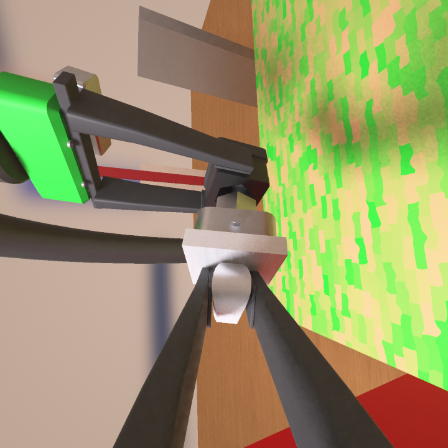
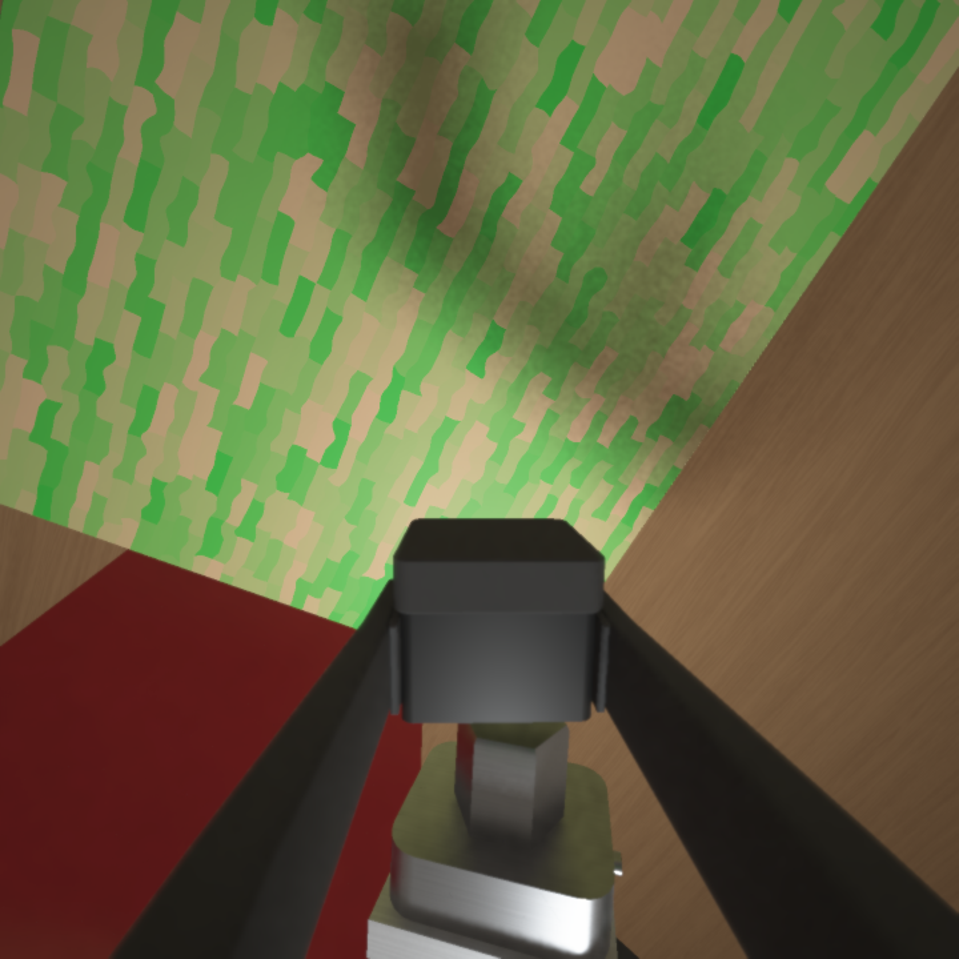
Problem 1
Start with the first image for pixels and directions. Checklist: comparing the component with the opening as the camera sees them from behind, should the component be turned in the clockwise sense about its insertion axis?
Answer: Yes
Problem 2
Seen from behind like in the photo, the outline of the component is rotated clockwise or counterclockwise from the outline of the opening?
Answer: counterclockwise
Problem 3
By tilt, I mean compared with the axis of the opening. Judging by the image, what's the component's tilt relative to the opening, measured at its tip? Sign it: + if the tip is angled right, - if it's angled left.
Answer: 5°
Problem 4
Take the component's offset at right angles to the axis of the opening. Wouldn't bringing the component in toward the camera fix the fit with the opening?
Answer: No
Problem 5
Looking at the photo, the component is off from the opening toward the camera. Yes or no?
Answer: Yes
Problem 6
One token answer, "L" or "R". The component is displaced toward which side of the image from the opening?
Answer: R
